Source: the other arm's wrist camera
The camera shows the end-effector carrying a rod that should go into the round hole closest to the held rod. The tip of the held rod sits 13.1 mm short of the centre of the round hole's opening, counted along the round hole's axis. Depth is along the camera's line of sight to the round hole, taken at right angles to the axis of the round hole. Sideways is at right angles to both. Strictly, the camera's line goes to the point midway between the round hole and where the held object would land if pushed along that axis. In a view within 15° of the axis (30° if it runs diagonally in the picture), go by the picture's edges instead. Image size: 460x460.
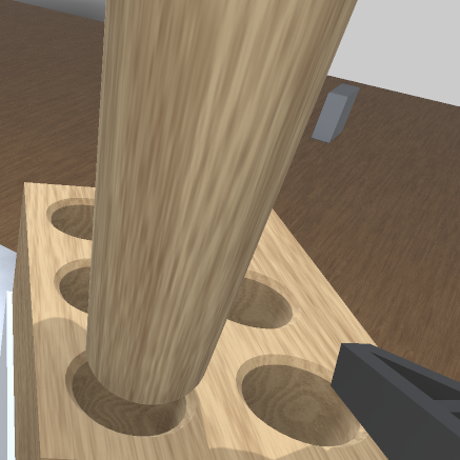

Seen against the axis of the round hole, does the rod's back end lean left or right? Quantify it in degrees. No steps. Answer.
Left, 2°
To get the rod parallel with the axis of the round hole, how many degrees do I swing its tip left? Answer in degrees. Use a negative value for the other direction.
2
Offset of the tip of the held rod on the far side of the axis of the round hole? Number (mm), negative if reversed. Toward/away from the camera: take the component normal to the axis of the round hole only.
-0.6
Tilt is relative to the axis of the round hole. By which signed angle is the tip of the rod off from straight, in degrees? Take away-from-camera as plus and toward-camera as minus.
+22°
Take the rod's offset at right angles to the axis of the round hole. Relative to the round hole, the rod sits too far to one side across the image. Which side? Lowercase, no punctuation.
right
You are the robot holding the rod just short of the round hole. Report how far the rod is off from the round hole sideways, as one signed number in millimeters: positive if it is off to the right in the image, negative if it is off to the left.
+1.2 mm
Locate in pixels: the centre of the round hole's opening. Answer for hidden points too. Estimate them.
[130, 386]
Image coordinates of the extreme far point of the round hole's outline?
[140, 352]
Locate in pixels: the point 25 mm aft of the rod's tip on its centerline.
[159, 288]
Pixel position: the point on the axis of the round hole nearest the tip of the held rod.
[141, 346]
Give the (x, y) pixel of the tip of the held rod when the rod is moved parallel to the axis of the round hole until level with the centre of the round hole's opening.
[134, 389]
